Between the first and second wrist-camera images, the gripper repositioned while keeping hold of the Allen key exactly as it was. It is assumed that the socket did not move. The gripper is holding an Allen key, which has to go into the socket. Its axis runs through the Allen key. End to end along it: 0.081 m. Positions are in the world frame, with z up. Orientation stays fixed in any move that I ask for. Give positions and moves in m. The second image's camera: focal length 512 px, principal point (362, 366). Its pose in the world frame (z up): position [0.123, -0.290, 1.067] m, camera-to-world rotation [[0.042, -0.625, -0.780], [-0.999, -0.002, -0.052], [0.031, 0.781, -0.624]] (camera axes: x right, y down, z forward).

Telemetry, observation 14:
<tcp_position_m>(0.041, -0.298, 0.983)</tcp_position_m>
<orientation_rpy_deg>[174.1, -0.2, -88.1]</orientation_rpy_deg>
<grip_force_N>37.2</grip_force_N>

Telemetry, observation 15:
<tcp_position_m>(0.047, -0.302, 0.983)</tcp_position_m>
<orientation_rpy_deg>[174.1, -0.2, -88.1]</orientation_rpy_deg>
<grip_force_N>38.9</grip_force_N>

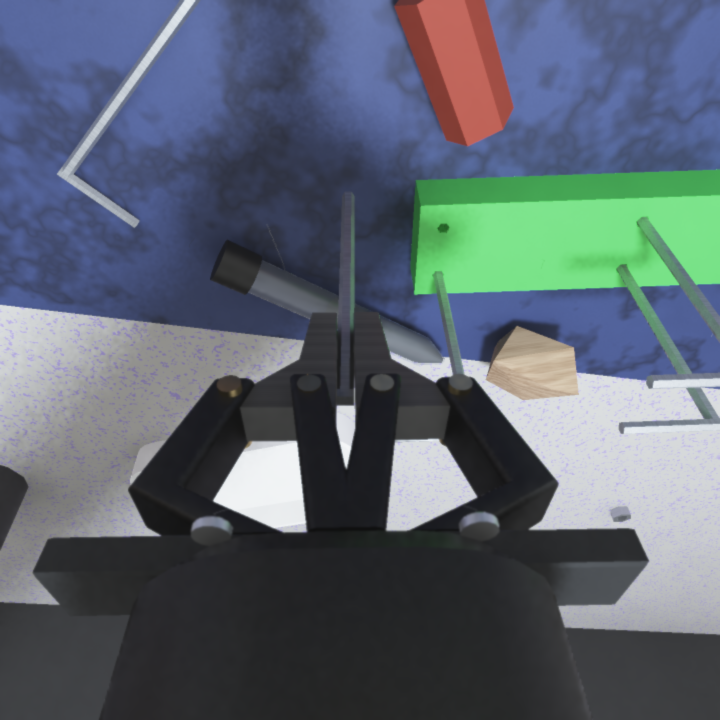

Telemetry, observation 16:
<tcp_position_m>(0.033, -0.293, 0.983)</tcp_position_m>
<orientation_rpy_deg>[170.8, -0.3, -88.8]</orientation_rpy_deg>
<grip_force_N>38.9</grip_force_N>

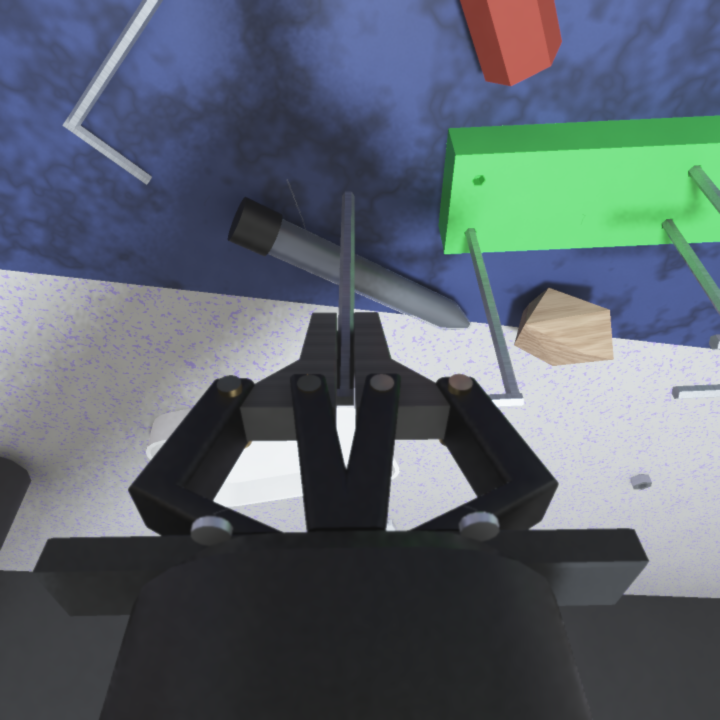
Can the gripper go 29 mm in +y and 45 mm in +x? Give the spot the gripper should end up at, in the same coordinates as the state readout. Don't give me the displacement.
(0.078, -0.264, 0.983)

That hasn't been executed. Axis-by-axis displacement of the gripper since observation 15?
(-0.014, 0.009, 0.000)
